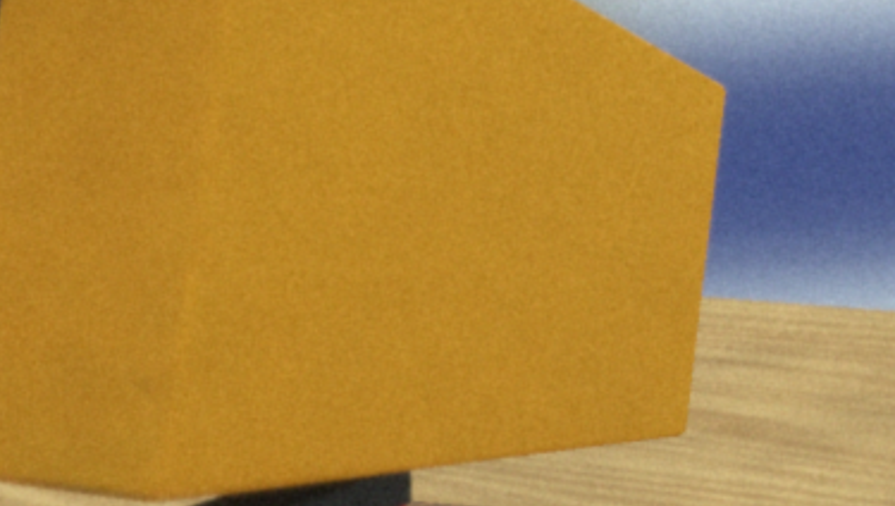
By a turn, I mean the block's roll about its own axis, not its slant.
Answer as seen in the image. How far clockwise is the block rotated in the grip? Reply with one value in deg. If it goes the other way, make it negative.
+7.9
